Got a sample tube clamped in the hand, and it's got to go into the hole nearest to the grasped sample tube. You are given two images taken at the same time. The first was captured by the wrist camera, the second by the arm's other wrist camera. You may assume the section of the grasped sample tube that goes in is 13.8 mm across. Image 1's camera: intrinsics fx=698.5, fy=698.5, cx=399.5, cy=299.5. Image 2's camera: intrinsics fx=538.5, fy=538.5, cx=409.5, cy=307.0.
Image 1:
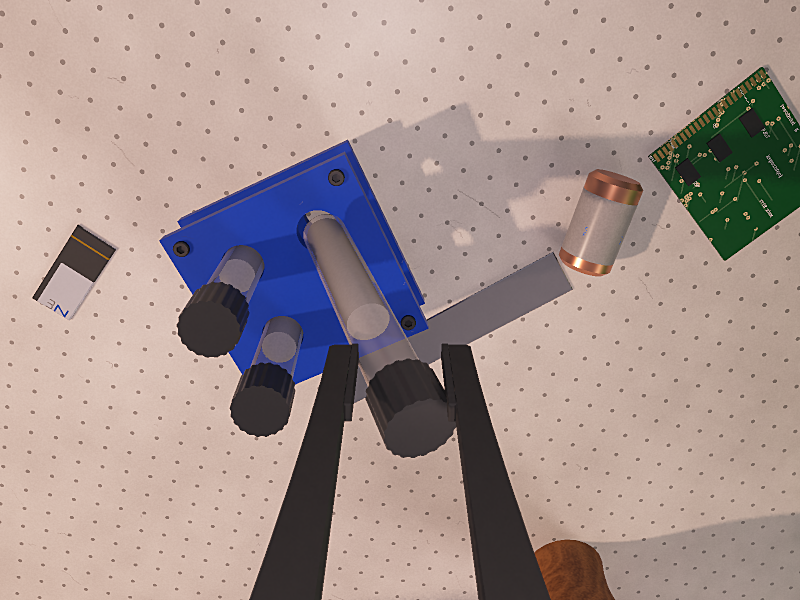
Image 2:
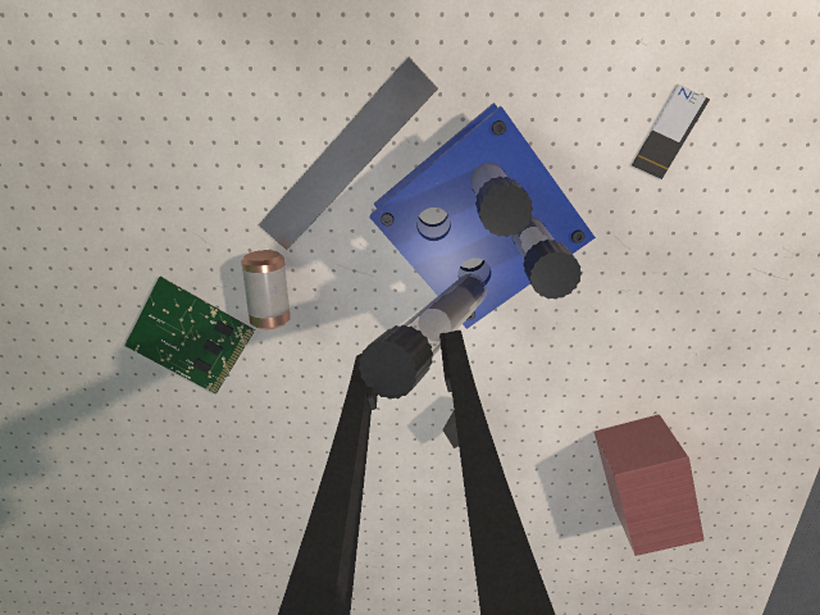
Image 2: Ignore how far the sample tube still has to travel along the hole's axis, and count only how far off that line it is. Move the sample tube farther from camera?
No
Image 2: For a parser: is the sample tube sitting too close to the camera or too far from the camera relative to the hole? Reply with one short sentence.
It is too far from the camera.
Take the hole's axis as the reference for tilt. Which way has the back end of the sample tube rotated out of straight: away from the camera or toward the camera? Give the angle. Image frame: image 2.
Toward the camera, 12°
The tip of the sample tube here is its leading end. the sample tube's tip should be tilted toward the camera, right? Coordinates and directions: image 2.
yes
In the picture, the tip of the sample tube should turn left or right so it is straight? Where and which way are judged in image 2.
left
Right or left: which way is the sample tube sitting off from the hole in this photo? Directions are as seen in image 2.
left
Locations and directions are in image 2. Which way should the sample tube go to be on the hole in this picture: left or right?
right
